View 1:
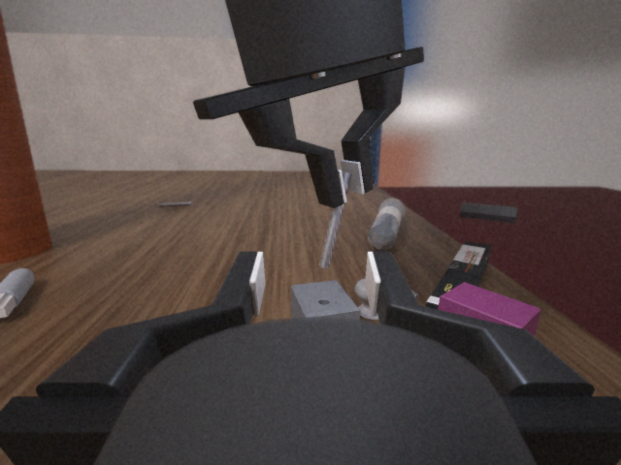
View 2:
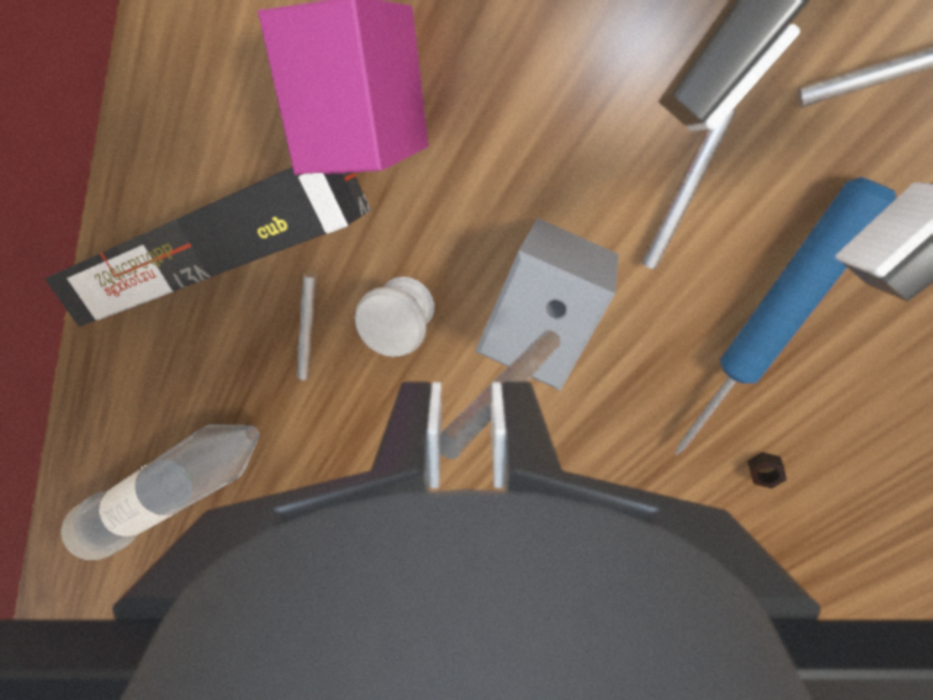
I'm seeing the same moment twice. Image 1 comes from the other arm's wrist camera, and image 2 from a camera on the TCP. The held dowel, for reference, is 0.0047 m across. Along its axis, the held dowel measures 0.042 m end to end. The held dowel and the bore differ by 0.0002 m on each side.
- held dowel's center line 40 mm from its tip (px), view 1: (345, 177)
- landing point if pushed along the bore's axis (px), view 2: (560, 306)
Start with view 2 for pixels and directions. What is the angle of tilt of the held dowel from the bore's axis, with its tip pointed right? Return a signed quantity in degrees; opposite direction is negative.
15
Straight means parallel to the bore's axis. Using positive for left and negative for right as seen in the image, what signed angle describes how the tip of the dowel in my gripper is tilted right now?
-15°
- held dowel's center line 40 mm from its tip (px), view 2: (454, 439)
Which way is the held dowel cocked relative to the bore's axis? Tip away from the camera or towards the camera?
towards
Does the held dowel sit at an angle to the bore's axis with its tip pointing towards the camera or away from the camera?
towards
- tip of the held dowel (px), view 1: (324, 266)
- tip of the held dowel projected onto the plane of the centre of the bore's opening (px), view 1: (323, 303)
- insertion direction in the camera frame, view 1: [-0.01, 0.95, 0.30]
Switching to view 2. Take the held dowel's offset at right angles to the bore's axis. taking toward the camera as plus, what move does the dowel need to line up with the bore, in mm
-1.2 mm
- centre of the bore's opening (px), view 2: (555, 309)
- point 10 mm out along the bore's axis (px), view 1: (324, 281)
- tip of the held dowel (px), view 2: (550, 340)
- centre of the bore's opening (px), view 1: (323, 301)
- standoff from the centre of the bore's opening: 18.1 mm
